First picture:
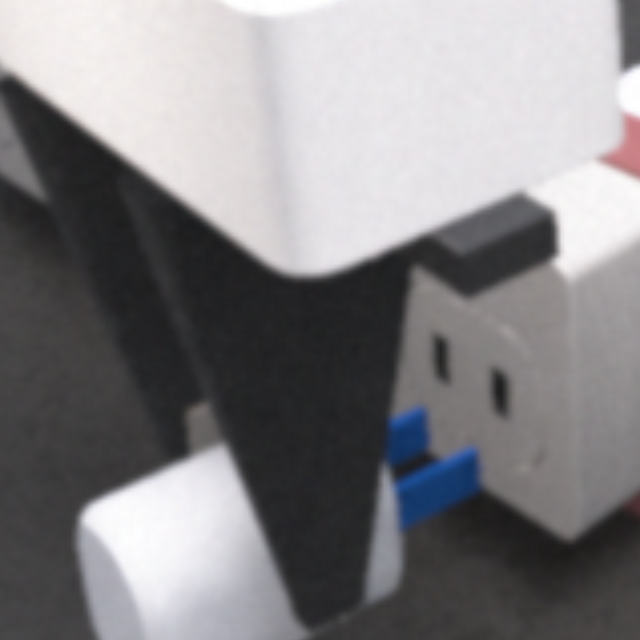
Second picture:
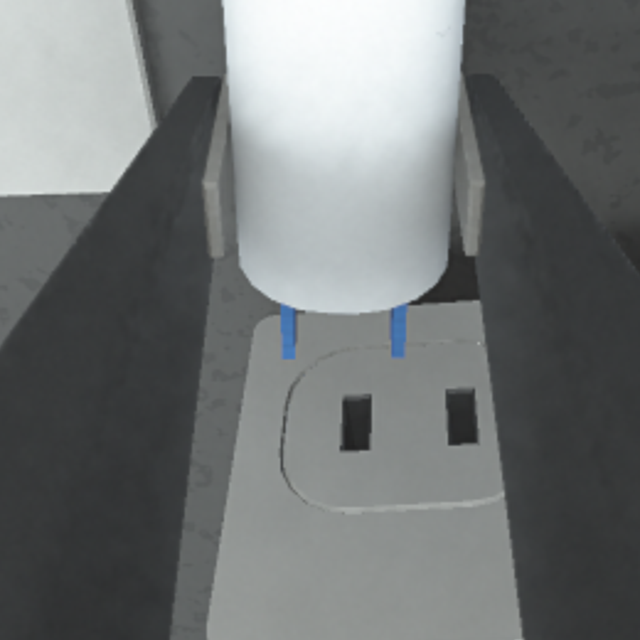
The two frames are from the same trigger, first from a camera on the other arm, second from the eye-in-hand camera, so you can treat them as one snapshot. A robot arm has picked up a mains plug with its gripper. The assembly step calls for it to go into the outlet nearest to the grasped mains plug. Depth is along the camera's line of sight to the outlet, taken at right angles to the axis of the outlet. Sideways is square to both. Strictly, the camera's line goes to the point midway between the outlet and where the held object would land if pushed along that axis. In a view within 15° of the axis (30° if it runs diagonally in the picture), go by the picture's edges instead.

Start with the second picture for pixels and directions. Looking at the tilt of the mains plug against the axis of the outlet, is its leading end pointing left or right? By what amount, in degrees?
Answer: left, 8 degrees
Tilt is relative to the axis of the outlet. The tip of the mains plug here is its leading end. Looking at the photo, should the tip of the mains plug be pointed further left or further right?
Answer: It should be pointed further right.
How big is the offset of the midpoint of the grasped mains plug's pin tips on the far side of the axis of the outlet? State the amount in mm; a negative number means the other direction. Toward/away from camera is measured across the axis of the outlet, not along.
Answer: 4.2
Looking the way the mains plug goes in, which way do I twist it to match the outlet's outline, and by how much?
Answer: Clockwise, 3°
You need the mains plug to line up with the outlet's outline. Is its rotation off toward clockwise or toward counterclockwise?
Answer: It's off toward counterclockwise.
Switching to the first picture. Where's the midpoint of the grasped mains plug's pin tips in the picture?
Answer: (452, 445)
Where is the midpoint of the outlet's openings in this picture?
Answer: (470, 375)
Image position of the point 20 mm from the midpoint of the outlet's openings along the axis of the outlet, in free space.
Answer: (369, 437)
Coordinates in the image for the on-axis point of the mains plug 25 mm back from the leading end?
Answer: (305, 519)
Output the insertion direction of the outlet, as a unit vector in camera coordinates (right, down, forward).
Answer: [0.74, -0.28, 0.61]
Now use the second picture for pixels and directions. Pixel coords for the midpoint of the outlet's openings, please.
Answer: (408, 418)
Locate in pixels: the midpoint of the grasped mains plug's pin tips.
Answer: (343, 341)
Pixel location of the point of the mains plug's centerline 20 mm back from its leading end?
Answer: (343, 206)
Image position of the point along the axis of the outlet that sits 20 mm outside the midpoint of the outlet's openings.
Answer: (390, 294)
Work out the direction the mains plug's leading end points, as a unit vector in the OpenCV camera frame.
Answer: [-0.01, 0.87, 0.49]
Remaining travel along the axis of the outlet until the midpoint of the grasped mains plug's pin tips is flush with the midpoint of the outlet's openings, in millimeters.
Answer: 10.2 mm
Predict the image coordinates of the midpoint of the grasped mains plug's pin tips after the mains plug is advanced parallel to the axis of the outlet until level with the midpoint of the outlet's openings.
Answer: (354, 400)
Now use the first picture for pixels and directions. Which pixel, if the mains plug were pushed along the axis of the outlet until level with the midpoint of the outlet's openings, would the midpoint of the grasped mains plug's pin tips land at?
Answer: (502, 413)
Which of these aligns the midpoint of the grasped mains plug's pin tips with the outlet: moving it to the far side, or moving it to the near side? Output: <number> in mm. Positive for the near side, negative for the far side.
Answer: -2.4
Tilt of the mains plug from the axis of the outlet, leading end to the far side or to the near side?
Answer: near side
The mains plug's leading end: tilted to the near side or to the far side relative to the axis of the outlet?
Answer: near side
